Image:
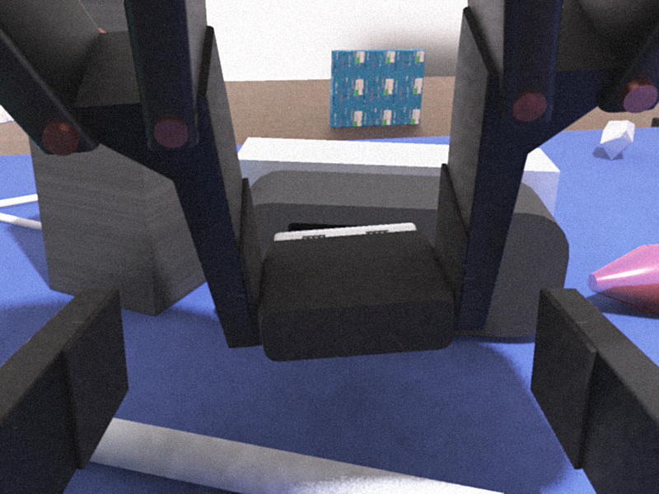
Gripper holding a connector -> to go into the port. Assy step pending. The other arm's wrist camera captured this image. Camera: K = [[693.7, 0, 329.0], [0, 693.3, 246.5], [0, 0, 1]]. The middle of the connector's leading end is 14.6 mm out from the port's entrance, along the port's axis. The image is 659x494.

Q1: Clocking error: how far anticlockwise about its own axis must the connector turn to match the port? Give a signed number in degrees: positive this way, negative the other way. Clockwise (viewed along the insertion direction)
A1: -5
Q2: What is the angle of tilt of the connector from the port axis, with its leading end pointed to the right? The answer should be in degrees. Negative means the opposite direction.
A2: -5
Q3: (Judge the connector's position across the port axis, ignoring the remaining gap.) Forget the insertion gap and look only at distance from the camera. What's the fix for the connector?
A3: Move it away from the camera.
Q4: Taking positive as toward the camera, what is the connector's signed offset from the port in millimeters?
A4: +5.1 mm
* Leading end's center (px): (345, 242)
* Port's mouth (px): (351, 238)
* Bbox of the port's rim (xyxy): [287, 222, 417, 255]
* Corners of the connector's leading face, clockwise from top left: (274, 232), (414, 222), (415, 251), (277, 261)
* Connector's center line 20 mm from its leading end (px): (350, 278)
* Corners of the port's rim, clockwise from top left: (287, 222), (417, 227), (415, 255), (287, 249)
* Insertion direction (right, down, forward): [0.05, -0.39, 0.92]
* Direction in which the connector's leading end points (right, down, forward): [-0.03, -0.38, 0.92]
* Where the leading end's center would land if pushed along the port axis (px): (347, 219)
